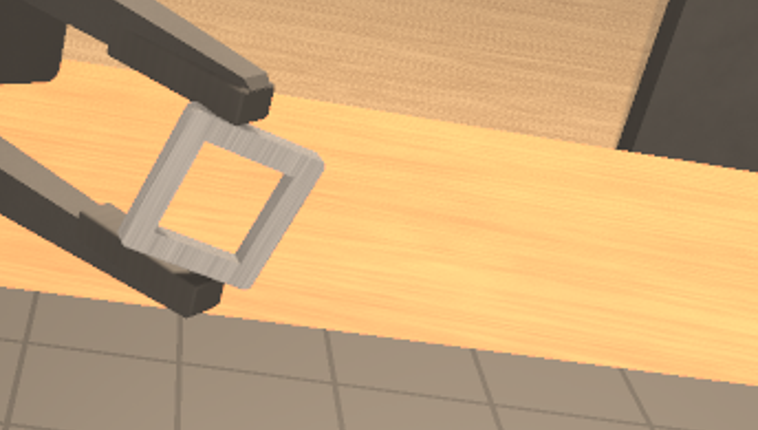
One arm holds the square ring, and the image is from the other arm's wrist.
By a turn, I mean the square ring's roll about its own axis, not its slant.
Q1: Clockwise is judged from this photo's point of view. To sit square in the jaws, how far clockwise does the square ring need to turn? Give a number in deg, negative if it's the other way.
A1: -18
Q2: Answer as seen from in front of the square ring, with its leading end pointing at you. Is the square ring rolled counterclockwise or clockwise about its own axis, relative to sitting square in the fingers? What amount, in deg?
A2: clockwise, 18 deg
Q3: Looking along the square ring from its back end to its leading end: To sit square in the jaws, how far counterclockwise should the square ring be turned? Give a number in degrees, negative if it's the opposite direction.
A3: -18
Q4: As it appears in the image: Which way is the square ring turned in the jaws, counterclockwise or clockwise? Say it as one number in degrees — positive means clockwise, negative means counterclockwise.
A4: +18
